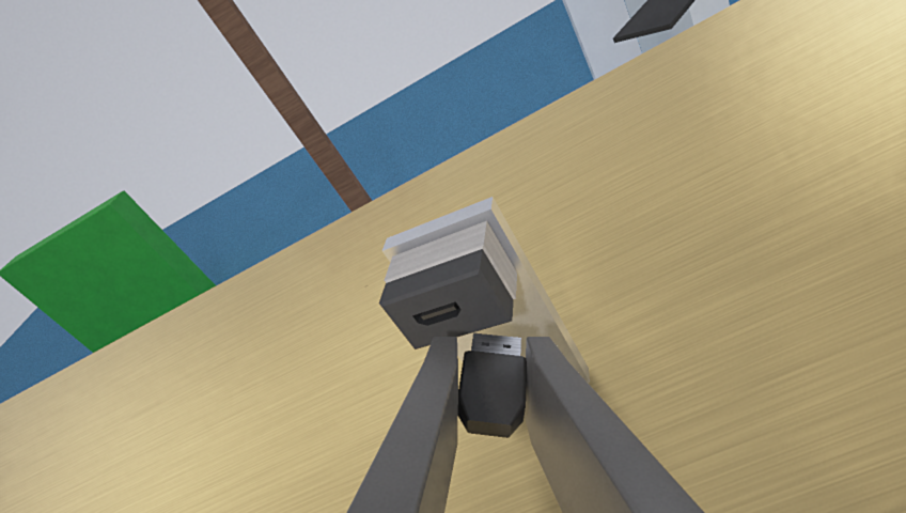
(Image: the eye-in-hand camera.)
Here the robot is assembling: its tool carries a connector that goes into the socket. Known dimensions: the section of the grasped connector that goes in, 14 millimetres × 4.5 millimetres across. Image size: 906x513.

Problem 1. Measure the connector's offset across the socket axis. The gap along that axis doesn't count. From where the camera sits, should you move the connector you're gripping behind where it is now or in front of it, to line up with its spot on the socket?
In front

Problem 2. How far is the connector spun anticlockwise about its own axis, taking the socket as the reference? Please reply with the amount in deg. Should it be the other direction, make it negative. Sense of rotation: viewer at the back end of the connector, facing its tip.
-30

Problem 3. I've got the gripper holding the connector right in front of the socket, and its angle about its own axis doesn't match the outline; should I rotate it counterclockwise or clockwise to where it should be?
Rotate it 30° counterclockwise.

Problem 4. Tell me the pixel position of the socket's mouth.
(438, 315)

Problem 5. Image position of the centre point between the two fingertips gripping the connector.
(491, 376)

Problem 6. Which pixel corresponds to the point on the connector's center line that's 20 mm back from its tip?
(491, 394)

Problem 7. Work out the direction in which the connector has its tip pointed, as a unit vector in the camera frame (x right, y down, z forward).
[0.13, -0.61, 0.78]

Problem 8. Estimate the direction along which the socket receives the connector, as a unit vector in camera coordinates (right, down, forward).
[0.13, -0.61, 0.78]

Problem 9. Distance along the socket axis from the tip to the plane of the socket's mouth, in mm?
1 mm

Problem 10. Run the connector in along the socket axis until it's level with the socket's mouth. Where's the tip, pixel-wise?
(496, 337)

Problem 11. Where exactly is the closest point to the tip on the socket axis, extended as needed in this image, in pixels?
(437, 317)

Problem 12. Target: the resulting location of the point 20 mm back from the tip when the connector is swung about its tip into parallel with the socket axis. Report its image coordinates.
(491, 394)
